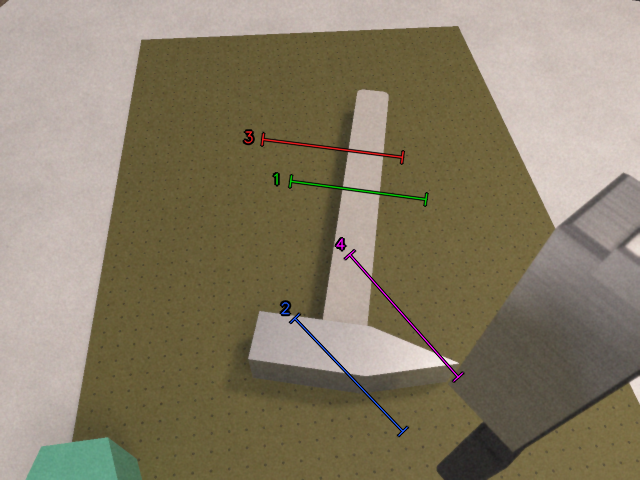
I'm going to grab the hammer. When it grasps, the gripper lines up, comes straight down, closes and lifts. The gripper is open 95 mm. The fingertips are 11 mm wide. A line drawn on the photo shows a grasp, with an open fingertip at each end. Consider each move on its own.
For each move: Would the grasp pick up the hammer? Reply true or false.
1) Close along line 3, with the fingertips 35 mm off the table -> false
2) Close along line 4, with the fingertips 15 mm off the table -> false
